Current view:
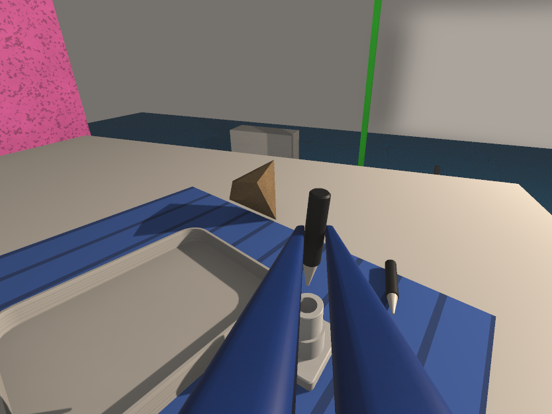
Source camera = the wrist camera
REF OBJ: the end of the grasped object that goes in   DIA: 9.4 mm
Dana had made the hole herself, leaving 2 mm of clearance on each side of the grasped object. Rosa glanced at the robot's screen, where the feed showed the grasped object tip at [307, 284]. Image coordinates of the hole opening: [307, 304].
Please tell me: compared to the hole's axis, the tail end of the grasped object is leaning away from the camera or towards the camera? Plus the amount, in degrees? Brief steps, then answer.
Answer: If it were straight, the grasped object would be seen about 46° from end-on
It's seen about 45° from end-on
Its tail end leans 46 - 45 = 1° towards the camera, so its lower end points away from the camera
Final answer: 1° towards
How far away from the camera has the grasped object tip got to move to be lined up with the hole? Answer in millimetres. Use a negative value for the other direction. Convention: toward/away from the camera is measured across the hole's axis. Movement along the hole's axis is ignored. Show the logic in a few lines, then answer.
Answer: Lower end at [307, 284], hole at [307, 304]
Gap along the axis ≈ 22.9 mm
Pushed straight in, it lands at [306, 312]
Its miss has a component of 7.3 px towards the camera
Scale that way ≈ 1.24 px/mm
Offset = 7.3 / 1.24 = 5.9 mm
Final answer: 5.9
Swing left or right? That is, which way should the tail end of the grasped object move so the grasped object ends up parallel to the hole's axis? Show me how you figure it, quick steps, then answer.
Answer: Lower end at [307, 284]
50 mm back along its center line: [317, 215]
If it were straight, that would be at [309, 213]
The difference has a component of 7.4 px right
At about 1.85 px/mm, that's 7.4 / 1.85 = 4.0 mm
Its tail end leans asin(4.0 / 50) = 5° that way, so its lower end points left
Final answer: left
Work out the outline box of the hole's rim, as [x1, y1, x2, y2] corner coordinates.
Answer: [297, 297, 317, 313]
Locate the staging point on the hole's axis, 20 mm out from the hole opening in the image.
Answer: [308, 281]
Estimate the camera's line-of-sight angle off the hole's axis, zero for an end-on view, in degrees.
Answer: 43
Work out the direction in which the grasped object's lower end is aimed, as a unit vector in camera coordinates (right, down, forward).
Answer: [-0.12, 0.90, 0.42]
